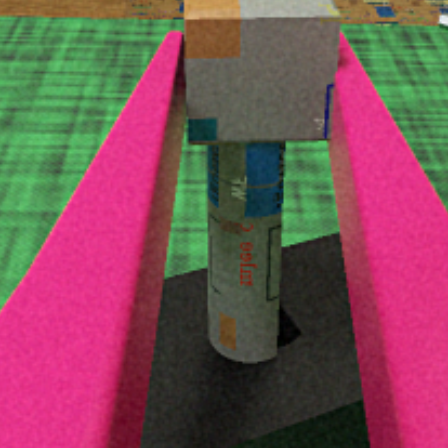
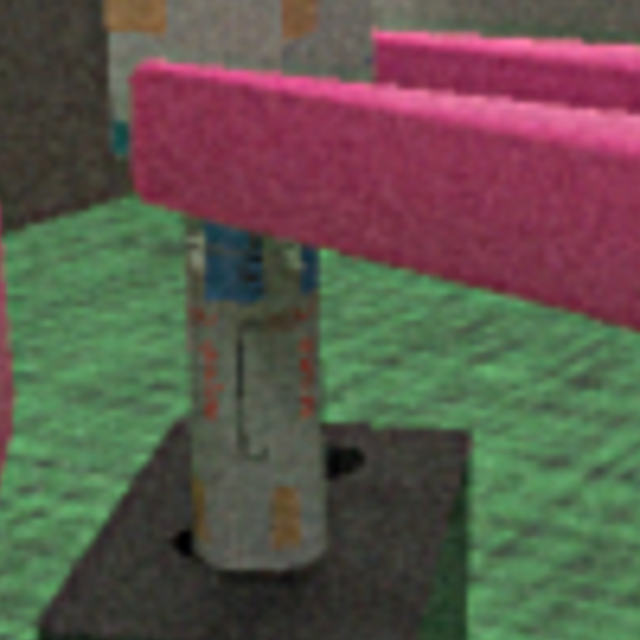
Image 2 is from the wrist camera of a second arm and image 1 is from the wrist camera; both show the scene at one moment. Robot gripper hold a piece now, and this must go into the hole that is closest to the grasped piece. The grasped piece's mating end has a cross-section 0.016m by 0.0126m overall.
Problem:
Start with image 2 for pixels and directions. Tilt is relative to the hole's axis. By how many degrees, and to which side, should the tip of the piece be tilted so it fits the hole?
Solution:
2° to the left
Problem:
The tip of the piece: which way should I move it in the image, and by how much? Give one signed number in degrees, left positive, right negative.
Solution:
2°
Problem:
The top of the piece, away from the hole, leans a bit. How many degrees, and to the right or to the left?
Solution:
2° to the left
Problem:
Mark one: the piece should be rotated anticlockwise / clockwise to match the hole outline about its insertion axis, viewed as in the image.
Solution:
anticlockwise
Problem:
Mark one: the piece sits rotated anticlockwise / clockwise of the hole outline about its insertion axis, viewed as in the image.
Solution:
clockwise
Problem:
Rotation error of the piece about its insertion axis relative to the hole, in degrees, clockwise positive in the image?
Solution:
+20
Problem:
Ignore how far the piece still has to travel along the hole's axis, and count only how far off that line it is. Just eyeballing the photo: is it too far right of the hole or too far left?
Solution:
It's too far right.
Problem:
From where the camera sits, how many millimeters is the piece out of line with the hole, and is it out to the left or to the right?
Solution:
2.8 mm, to the right
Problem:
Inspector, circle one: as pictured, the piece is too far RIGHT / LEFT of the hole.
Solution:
Right
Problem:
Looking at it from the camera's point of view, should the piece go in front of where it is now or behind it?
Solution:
behind
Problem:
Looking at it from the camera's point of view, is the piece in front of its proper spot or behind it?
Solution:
front
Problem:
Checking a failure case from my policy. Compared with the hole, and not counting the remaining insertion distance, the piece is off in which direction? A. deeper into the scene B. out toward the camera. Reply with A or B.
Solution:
B
